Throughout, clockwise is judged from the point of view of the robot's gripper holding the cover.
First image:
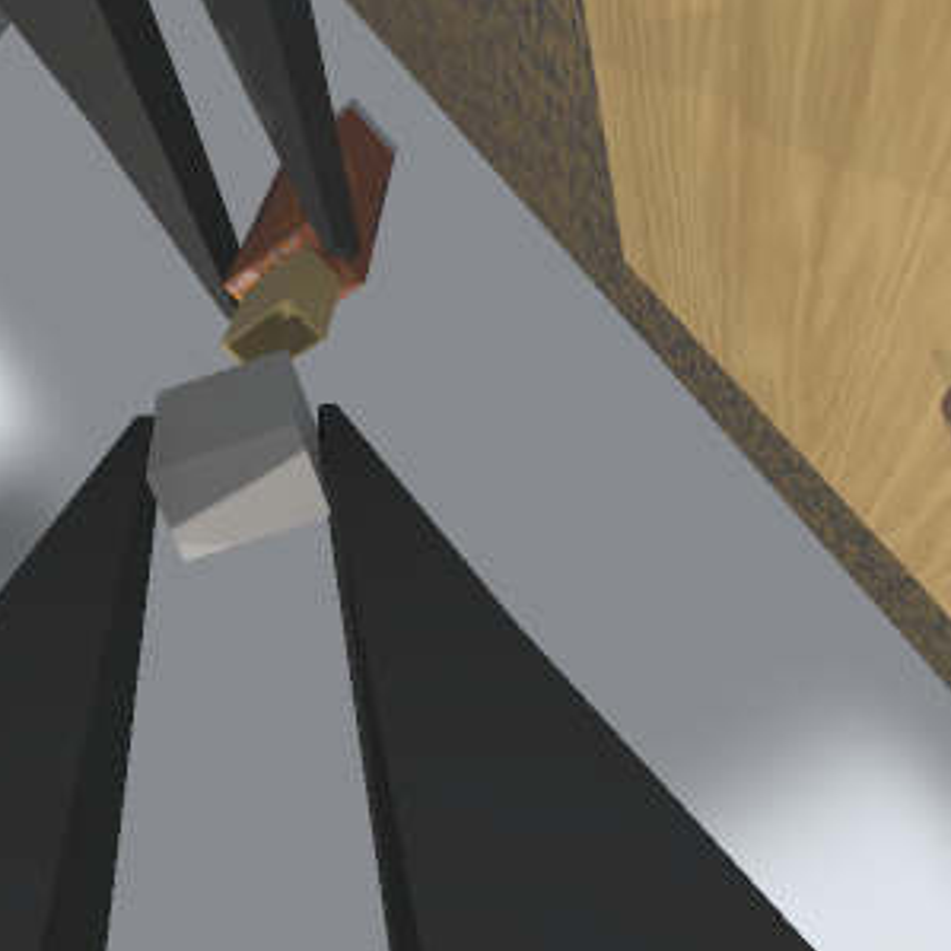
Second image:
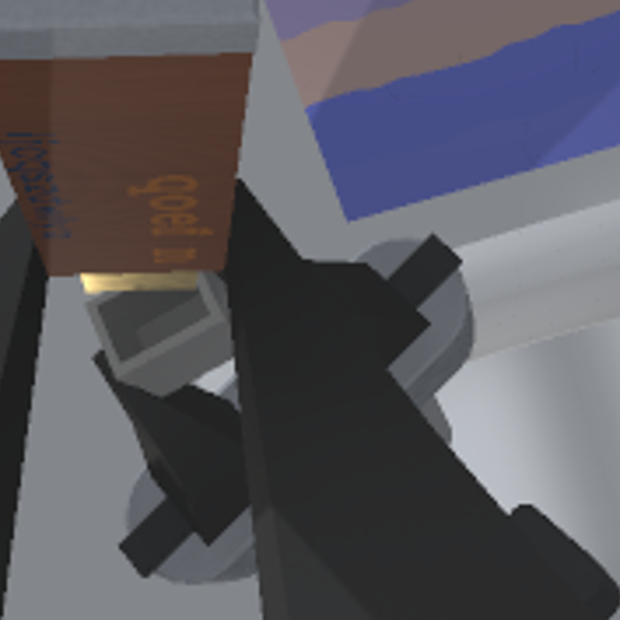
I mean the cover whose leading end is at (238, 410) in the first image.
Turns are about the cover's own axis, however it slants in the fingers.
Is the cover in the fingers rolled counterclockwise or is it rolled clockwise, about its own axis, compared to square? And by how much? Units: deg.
Counterclockwise, 17°
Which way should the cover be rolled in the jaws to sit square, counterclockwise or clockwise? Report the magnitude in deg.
Clockwise, 17°
